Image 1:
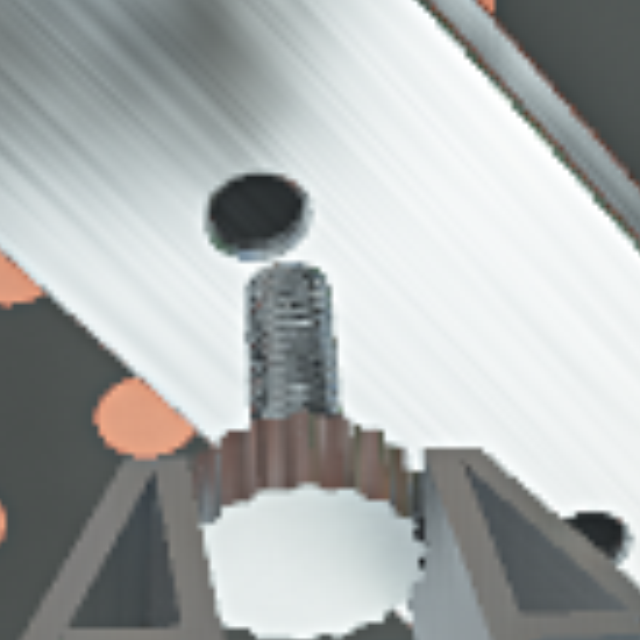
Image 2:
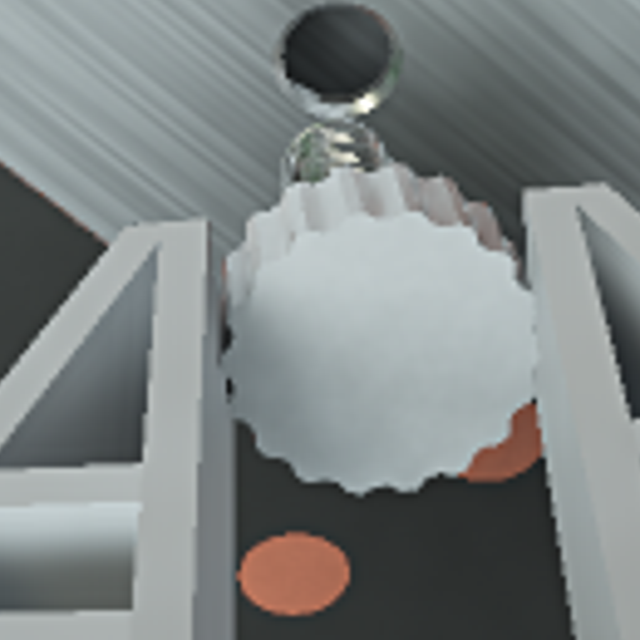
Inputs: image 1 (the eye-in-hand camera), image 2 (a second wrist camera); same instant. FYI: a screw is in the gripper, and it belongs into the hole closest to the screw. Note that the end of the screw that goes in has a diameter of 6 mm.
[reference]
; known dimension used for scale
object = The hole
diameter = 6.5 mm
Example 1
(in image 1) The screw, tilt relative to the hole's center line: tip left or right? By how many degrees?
4° right
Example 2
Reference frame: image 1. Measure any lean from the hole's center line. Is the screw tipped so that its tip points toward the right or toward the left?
Its tip points toward the right.
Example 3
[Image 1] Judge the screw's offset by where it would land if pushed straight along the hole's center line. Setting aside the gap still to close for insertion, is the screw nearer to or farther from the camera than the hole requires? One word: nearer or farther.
nearer
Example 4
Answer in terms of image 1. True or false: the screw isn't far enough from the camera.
True
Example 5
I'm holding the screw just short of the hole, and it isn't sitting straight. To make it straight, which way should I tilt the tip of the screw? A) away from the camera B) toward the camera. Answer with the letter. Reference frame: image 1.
A
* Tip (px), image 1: [287, 291]
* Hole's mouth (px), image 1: [257, 217]
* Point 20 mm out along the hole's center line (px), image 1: [287, 401]
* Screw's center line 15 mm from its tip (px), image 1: [298, 463]
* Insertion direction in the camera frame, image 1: [0.01, -0.57, 0.82]
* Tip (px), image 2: [335, 167]
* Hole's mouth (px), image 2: [337, 60]
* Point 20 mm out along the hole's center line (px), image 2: [362, 237]
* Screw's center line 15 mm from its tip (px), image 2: [364, 282]
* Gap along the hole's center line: 10.3 mm
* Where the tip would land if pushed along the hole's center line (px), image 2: [324, 82]
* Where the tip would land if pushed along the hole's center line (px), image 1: [272, 201]
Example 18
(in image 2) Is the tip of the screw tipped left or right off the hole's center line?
Left
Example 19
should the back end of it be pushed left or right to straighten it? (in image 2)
left
